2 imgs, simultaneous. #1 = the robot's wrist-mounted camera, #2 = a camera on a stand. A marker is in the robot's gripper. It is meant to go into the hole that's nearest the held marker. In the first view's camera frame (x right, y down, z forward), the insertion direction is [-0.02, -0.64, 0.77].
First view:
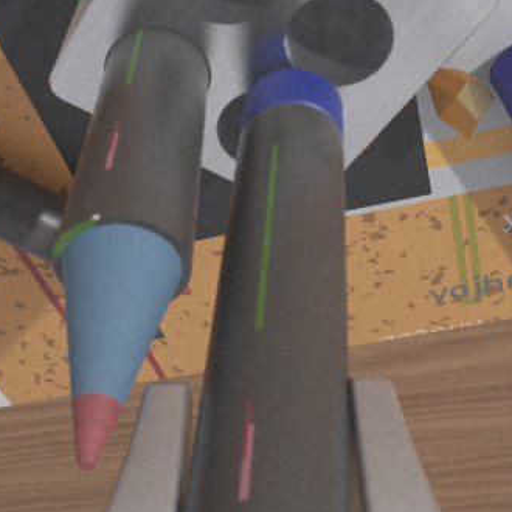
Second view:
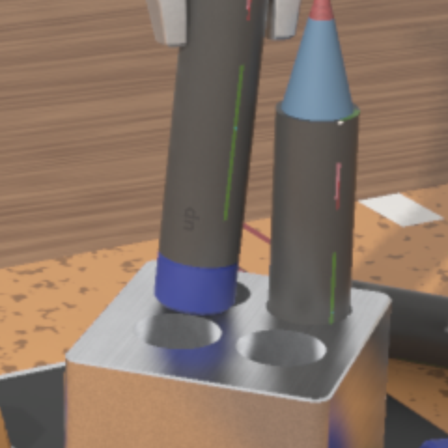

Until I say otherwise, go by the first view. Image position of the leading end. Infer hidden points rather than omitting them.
(293, 107)
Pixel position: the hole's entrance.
(266, 130)
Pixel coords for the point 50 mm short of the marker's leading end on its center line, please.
(279, 329)
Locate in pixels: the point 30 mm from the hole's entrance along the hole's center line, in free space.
(268, 245)
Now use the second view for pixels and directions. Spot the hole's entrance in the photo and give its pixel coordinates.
(208, 292)
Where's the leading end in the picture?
(193, 300)
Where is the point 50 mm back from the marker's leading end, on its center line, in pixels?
(217, 83)
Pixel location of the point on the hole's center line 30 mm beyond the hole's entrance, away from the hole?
(211, 164)
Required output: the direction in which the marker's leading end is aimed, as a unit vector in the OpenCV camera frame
[-0.06, 0.95, 0.31]
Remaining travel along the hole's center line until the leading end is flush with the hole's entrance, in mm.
0.8 mm
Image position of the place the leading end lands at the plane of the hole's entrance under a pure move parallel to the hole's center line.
(193, 304)
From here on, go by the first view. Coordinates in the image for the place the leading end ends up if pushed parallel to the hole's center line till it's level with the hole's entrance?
(293, 105)
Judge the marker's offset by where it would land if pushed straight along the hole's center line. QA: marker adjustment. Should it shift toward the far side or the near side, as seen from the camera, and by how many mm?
Far side, 5.4 mm
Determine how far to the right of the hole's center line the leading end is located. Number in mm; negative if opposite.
+5.2
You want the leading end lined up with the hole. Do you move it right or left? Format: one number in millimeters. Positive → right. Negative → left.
-5.2
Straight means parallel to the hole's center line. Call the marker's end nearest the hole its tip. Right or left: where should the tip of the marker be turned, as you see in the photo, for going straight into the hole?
left
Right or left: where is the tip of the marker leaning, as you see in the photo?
right
